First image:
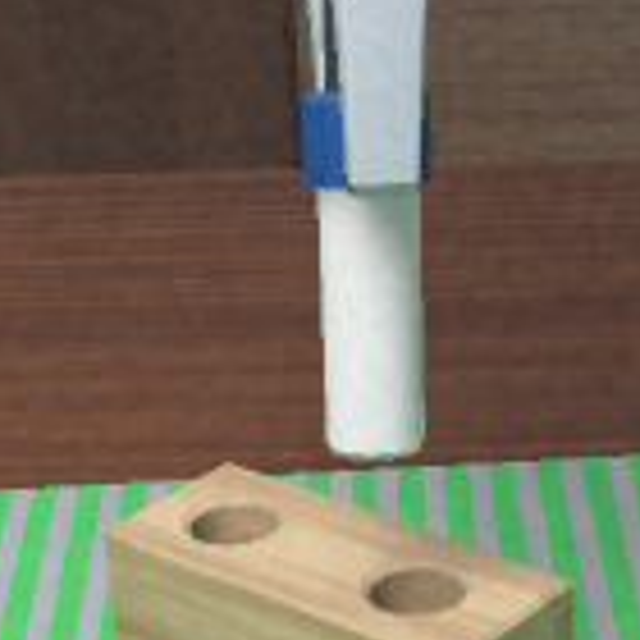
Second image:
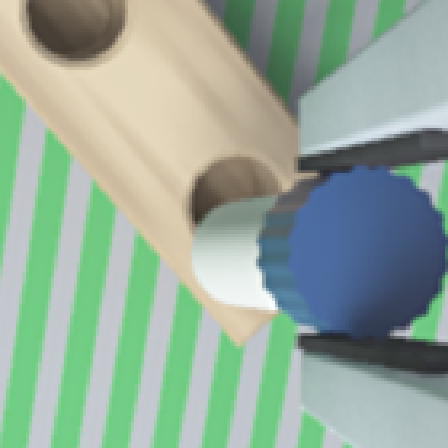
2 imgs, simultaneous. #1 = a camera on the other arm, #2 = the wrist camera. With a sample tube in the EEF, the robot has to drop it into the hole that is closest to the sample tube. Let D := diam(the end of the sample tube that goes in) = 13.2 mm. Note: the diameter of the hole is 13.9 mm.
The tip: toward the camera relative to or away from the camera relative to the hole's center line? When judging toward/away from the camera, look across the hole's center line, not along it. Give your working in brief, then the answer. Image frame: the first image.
The first image: tip at (376, 448), hole at (416, 586)
The second image: tip at (239, 253), hole at (238, 204)
Let g be the gap along the axis, d the offset away from the first image's camera, and s the offset to the right in the first image
s ≈ -4.6 mm
In the first image it looks 19.1 mm out along the axis: 0.87 g + 0.5 d = 19.1
In the second image it looks 4.9 mm across the axis (down is positive): -0.89 d - 0.45 s = 4.9
Solving: g = 23.8 mm, d = -3.2 mm
So: Toward
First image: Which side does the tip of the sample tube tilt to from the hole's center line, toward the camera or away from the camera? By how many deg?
Toward, 11°
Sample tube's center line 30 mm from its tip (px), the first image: (369, 225)
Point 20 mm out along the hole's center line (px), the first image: (411, 461)
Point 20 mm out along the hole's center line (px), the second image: (271, 228)
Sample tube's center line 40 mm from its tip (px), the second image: (347, 252)
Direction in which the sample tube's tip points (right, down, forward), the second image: [-0.28, 0.00, 0.96]
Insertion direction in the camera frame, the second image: [-0.23, -0.19, 0.96]
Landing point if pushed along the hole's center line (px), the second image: (203, 221)
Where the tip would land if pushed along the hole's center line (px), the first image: (384, 599)
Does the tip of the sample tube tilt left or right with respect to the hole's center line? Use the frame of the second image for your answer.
Left
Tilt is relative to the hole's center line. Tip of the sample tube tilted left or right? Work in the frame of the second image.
Left
